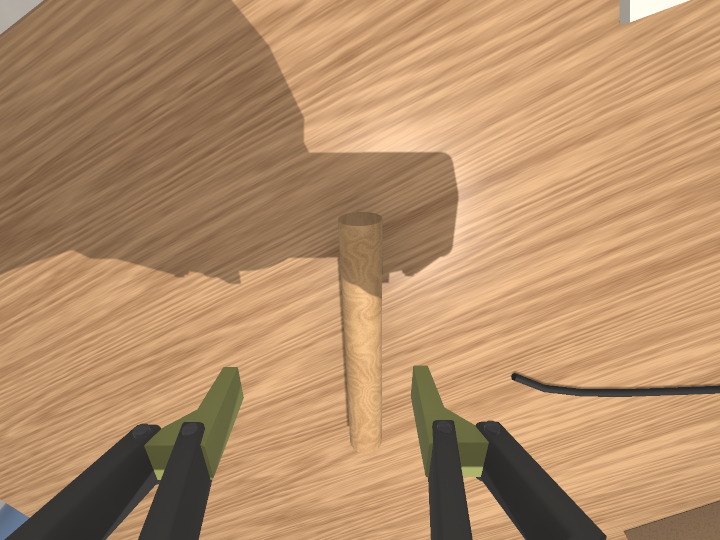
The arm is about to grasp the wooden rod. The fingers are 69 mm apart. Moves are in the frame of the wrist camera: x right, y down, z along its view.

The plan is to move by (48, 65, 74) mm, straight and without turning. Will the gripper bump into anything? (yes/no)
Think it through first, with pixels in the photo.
Path of the gripper's tip: (326, 382) to (415, 449)
Height above the table: 68 mm to 31 mm
Nothing is in the way.
Answer: no

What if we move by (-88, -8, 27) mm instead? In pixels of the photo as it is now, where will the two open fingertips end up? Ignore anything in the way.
(74, 348) and (219, 347)

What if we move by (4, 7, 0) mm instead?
(251, 400) and (421, 399)

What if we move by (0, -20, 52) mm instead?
(272, 317) and (398, 316)

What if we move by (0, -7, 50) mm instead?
(271, 340) and (398, 340)

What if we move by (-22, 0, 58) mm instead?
(235, 350) and (357, 349)

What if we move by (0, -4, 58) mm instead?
(275, 343) and (397, 343)

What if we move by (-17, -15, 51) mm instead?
(240, 325) and (366, 324)

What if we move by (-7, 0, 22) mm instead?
(241, 368) and (389, 367)
